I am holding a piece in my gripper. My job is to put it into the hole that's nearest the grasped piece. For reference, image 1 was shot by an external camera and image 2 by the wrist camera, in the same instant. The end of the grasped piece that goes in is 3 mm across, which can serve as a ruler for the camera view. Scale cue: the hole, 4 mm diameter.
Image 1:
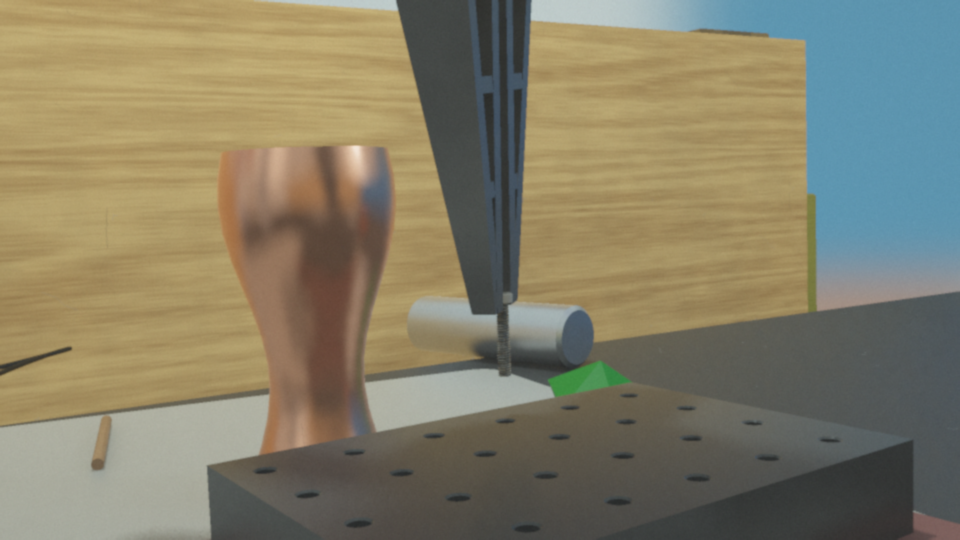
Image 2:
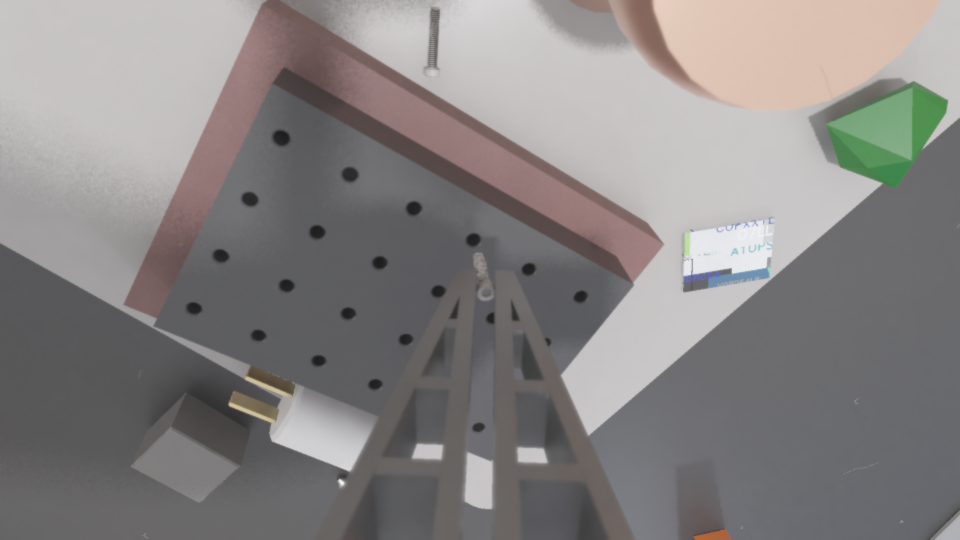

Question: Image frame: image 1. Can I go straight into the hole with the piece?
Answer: Yes. It's lined up and straight, so slide it straight in.
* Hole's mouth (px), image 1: (505,420)
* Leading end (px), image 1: (504,375)
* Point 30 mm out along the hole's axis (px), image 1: (501,287)
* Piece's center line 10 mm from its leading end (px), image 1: (503,331)
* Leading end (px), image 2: (478,257)
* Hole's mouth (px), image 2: (473,240)
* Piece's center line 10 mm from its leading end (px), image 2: (482,275)
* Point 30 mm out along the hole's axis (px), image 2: (485,295)
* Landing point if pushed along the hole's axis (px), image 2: (474,240)
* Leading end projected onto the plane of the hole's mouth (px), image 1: (506,420)
